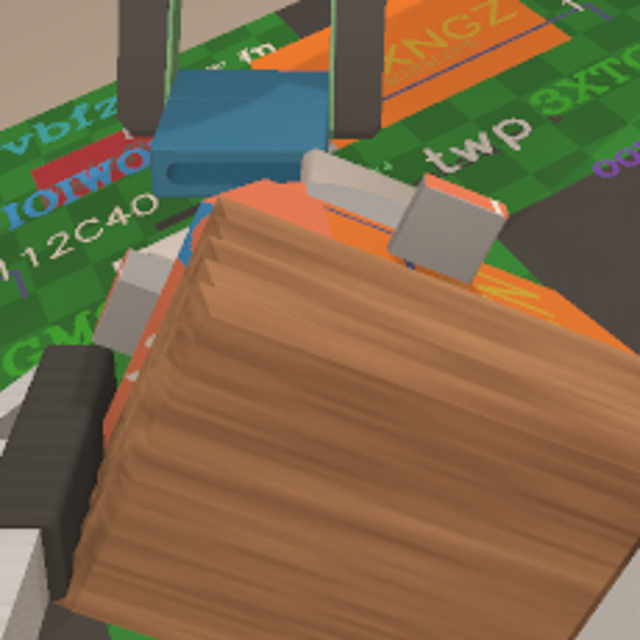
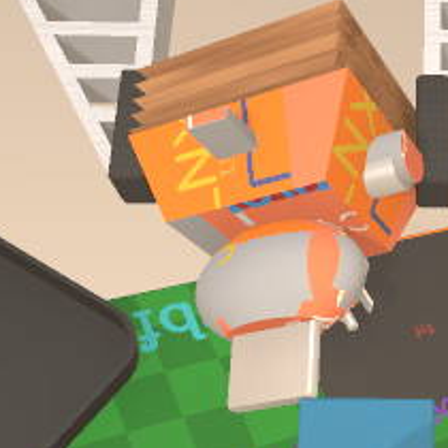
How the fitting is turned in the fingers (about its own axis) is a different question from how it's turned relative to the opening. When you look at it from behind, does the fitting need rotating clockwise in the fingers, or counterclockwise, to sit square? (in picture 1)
counterclockwise
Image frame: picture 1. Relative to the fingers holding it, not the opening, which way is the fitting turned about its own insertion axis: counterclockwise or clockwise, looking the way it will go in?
Clockwise
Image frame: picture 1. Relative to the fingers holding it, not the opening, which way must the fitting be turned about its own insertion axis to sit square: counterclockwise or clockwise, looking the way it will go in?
Counterclockwise
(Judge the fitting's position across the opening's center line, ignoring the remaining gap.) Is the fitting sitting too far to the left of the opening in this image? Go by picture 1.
No
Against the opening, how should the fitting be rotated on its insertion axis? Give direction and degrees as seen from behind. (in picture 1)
Anticlockwise 23.5°
